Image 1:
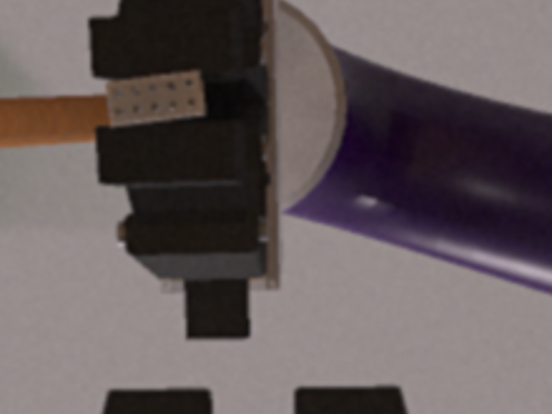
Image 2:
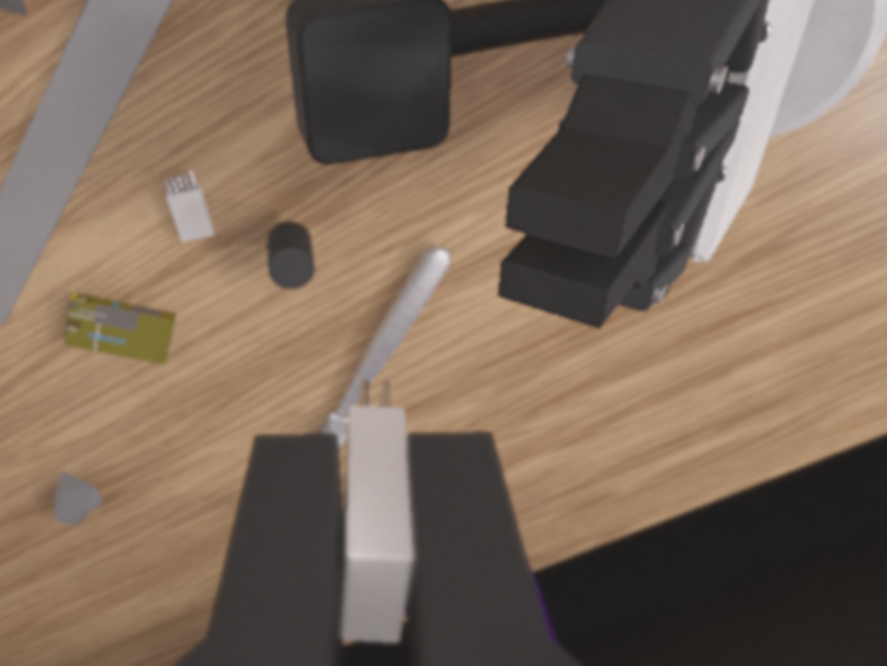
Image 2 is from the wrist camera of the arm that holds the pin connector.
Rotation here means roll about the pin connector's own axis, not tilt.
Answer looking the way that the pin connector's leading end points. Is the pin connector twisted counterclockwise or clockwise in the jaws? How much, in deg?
Clockwise, 4.8°
